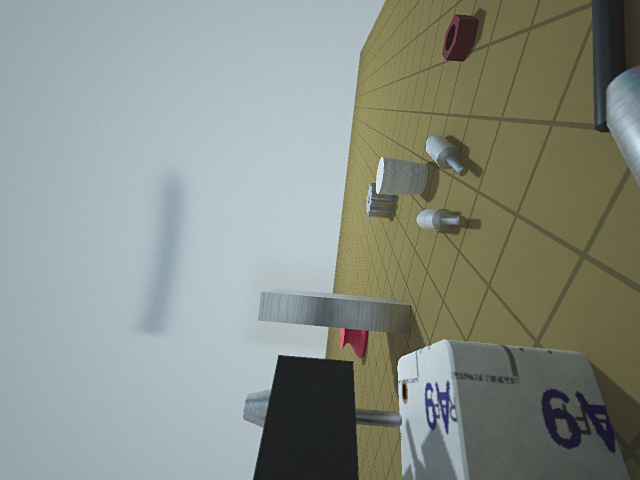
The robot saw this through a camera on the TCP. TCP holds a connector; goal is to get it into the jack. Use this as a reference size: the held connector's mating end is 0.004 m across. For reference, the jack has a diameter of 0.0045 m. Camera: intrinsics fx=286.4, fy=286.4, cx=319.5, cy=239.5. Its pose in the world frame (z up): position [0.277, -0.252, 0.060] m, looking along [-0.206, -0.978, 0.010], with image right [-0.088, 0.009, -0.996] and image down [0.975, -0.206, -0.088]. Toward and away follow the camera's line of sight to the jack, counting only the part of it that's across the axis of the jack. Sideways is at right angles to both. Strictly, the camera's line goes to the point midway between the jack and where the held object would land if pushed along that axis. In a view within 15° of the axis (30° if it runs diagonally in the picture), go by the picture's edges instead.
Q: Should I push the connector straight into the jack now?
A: Not yet. Move the connector 8 mm toward the top of the picture. Then guide it straight in.
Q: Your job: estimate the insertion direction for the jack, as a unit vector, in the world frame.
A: [0.00, 0.00, -1.00]
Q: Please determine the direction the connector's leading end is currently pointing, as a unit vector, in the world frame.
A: [-0.01, 0.01, -1.00]
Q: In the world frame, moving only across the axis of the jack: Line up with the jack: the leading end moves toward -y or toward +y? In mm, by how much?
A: -y, 2 mm
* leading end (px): (400, 420)
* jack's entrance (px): (404, 391)
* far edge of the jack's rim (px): (402, 391)
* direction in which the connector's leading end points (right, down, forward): [1.00, 0.08, -0.02]
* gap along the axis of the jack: 2 mm
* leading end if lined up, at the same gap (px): (399, 391)
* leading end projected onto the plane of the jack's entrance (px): (406, 420)
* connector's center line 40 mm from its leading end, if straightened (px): (266, 407)
